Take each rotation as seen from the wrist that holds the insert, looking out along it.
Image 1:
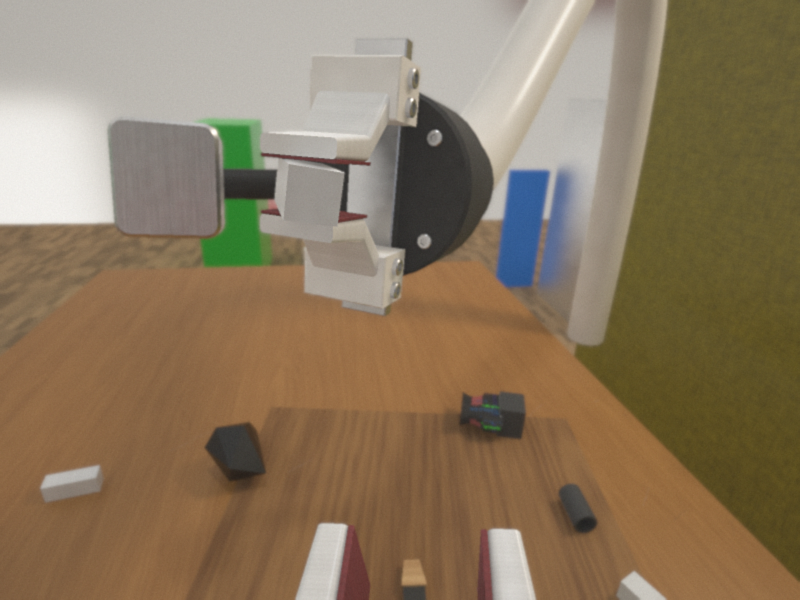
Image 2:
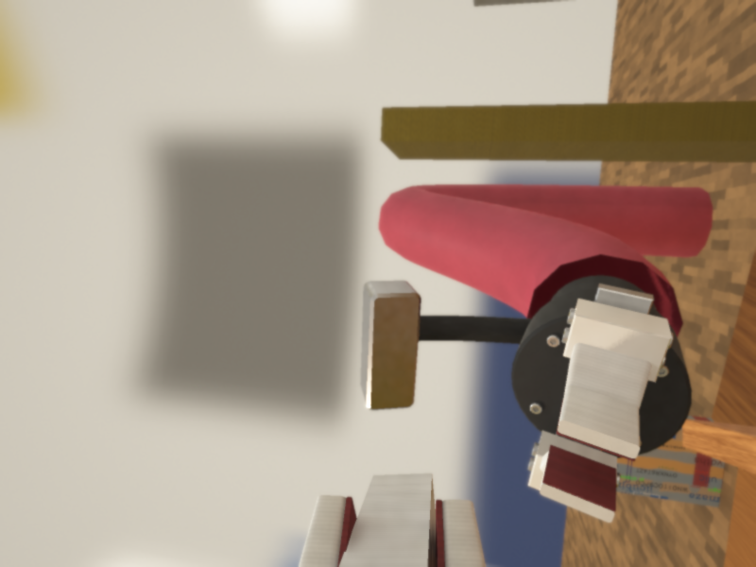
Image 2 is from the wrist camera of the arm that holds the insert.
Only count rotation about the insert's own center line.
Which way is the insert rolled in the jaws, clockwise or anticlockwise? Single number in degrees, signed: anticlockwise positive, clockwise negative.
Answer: 4.4
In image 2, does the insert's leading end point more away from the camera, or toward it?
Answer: away
